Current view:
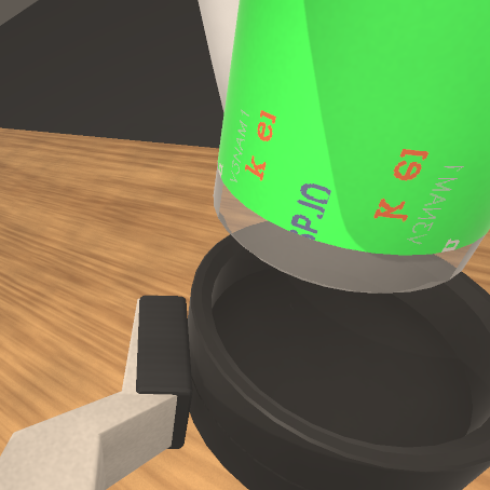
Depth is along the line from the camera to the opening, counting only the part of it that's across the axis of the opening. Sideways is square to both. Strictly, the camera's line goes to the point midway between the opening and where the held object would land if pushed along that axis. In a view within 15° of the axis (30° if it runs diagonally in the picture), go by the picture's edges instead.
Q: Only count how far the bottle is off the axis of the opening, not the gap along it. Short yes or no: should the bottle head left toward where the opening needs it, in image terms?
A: No
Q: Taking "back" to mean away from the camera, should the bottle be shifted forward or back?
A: forward
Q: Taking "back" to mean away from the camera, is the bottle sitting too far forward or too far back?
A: too far back
